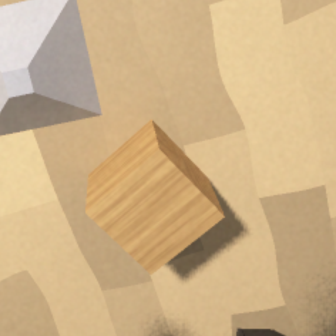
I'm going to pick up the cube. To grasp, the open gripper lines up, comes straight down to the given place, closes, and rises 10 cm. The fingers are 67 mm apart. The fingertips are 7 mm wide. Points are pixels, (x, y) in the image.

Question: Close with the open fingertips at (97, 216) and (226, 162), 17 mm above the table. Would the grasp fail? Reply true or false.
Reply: false
